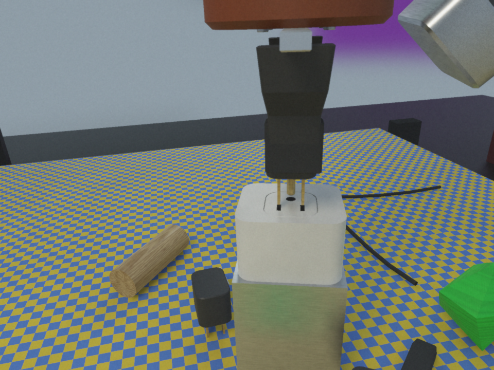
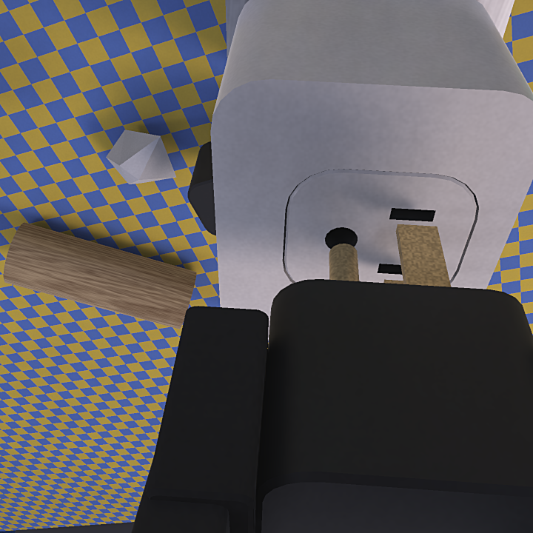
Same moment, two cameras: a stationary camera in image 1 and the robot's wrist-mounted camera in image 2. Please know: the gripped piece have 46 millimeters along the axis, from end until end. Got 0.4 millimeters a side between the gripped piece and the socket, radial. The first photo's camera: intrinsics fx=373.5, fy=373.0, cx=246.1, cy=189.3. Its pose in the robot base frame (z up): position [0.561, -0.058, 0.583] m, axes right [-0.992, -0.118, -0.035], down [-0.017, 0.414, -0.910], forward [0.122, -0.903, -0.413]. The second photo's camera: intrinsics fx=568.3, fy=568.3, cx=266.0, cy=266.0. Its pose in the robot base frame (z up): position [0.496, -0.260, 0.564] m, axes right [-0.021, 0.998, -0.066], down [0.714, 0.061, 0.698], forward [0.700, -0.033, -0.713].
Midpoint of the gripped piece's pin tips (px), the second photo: [377, 254]
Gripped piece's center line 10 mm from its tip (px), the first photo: [291, 182]
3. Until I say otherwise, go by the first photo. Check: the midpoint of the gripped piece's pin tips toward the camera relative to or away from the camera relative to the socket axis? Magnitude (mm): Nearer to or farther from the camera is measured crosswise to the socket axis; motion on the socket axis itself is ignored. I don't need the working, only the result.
0 mm
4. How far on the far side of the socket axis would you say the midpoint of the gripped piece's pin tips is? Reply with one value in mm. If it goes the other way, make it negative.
0
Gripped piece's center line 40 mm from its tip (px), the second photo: [403, 483]
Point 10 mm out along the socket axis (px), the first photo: [290, 187]
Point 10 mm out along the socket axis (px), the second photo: [379, 283]
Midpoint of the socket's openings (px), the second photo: [375, 241]
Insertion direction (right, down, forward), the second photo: [0.07, -0.70, 0.71]
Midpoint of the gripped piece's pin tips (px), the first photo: [290, 198]
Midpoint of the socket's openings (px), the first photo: [290, 203]
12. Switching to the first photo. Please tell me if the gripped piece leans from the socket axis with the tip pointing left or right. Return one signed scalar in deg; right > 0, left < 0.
0
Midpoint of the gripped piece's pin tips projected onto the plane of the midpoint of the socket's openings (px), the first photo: [290, 203]
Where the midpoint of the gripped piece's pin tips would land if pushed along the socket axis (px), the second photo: [376, 241]
